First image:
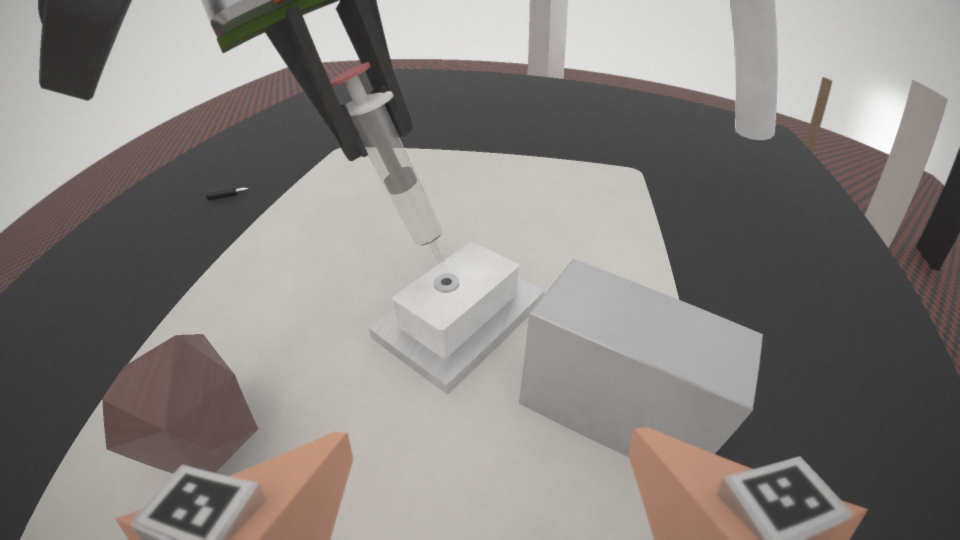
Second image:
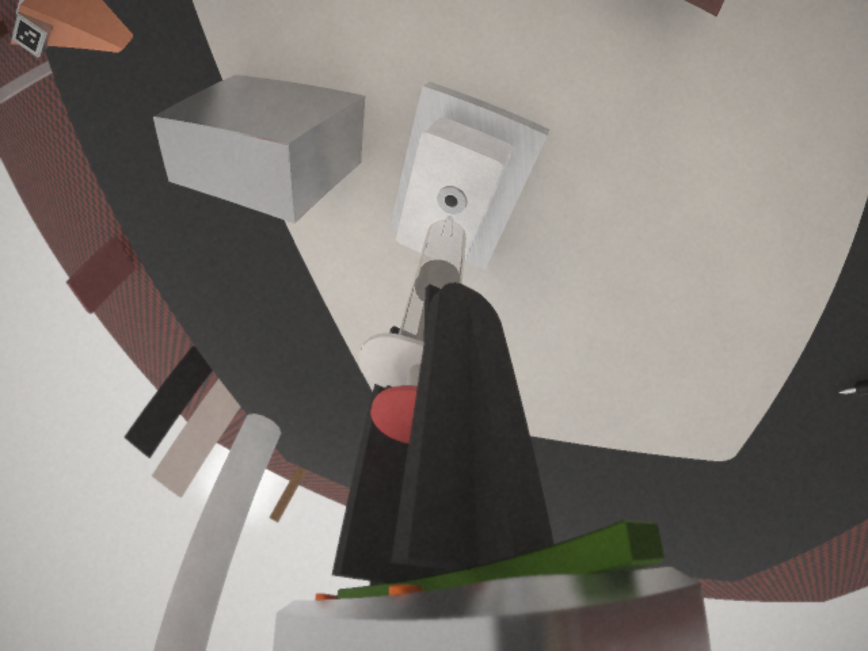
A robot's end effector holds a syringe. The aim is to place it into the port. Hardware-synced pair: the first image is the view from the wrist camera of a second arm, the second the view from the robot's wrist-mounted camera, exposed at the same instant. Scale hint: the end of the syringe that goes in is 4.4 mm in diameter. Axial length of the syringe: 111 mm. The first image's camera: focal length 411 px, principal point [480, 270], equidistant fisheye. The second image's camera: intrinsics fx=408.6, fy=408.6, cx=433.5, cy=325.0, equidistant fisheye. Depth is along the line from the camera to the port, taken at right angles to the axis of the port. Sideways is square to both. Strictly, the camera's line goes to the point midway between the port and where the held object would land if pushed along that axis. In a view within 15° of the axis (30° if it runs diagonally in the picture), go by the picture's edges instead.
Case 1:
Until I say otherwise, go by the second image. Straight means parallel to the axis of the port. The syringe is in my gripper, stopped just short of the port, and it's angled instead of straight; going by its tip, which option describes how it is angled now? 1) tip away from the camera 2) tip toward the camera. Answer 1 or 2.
1

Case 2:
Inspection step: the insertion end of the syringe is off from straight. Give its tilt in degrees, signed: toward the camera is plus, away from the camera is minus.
-15.9°

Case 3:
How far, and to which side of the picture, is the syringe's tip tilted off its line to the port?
8.4° to the left

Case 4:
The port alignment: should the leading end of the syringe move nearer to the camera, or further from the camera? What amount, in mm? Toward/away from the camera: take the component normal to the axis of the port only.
0.4 mm nearer

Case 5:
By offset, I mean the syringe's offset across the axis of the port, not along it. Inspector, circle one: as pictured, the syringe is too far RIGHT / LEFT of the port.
Right

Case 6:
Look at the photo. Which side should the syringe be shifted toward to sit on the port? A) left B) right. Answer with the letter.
A
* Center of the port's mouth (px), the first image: [446, 281]
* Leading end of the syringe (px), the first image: [441, 261]
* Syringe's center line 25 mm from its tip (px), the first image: [423, 226]
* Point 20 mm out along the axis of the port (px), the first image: [444, 253]
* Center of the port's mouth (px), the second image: [451, 201]
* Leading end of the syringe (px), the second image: [449, 219]
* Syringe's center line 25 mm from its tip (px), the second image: [444, 244]
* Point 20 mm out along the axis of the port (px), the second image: [436, 223]
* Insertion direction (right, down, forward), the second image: [0.36, -0.70, 0.62]
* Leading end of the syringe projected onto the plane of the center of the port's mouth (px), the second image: [457, 206]
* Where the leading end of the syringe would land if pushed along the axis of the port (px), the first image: [442, 277]

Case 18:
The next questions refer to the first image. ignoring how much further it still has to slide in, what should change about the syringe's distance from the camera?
make it closer

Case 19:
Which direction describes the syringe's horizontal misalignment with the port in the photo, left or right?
Left

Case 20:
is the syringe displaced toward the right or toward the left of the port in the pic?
toward the left
